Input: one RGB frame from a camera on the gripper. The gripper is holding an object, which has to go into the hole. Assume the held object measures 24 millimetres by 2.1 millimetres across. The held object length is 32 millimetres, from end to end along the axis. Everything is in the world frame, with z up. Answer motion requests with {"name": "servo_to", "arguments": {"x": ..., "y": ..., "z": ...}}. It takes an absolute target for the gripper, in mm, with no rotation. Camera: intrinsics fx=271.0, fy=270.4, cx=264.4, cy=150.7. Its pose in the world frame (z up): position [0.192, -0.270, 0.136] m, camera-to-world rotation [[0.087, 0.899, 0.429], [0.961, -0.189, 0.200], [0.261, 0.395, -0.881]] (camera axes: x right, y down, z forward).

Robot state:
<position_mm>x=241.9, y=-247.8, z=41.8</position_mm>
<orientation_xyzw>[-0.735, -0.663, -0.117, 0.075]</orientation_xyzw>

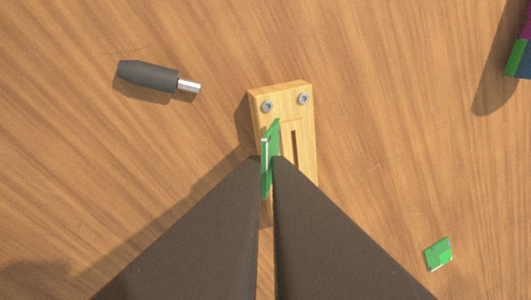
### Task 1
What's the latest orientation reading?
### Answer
[-0.735, -0.663, -0.117, 0.075]
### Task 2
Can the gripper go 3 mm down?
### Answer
{"name": "servo_to", "arguments": {"x": 241.9, "y": -247.8, "z": 38.8}}
